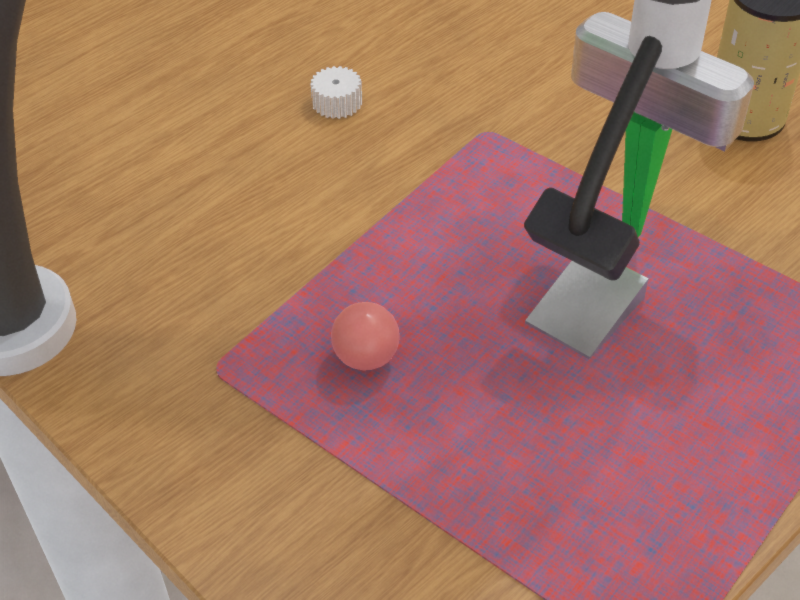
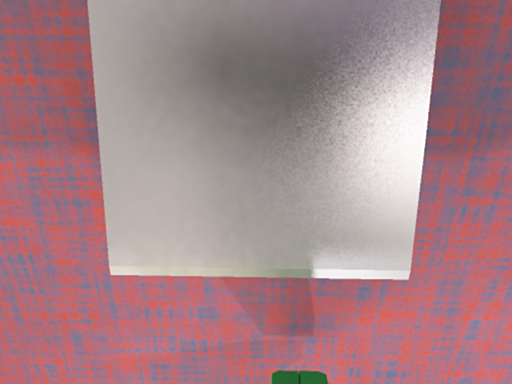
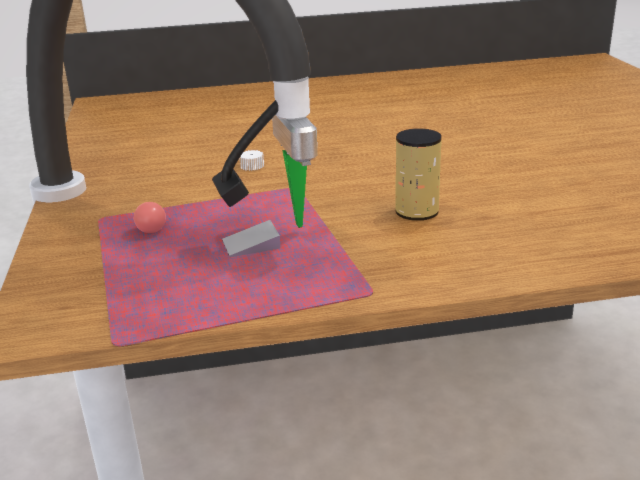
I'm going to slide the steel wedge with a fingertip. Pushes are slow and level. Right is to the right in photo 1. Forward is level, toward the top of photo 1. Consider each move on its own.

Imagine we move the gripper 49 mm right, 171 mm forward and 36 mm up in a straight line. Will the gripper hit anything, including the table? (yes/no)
no

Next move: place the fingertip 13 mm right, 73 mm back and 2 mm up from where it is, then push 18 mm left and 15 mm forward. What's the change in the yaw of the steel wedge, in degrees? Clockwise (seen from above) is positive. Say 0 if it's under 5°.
-9

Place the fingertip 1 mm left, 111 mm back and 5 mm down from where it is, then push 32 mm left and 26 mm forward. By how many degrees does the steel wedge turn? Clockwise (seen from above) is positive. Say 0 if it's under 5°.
14

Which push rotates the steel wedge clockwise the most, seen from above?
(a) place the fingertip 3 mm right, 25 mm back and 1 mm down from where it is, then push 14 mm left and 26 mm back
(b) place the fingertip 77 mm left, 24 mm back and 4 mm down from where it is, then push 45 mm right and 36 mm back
(a)

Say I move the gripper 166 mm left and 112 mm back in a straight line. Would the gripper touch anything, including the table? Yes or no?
Yes

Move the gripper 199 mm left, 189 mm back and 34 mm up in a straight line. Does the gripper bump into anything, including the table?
Yes.

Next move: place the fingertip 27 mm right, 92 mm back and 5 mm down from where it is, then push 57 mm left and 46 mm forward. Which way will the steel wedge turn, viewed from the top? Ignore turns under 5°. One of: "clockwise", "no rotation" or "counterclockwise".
counterclockwise

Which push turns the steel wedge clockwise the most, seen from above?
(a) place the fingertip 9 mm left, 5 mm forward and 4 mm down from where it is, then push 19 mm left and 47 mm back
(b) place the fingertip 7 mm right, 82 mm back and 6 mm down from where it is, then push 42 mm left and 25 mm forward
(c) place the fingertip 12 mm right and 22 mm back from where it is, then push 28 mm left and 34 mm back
(c)

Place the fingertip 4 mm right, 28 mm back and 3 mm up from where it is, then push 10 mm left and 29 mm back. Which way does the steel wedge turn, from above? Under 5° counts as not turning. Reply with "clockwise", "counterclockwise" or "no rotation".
clockwise

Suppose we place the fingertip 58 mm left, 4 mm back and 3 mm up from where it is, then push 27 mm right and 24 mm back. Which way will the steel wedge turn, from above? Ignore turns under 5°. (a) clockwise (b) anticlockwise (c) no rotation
a

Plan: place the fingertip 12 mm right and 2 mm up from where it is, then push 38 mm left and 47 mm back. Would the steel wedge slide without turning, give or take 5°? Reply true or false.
true

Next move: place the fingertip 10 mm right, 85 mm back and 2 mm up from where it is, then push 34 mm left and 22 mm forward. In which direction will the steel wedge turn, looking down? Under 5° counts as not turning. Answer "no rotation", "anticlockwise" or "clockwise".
no rotation

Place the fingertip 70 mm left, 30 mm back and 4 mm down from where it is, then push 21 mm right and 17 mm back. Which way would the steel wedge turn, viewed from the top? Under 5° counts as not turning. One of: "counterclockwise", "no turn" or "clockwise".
no turn

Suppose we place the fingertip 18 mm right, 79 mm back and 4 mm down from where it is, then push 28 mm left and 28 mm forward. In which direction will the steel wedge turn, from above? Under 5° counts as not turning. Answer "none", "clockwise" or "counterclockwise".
counterclockwise

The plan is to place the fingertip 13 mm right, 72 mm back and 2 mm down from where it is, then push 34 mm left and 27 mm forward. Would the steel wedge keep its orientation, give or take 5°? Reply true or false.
false
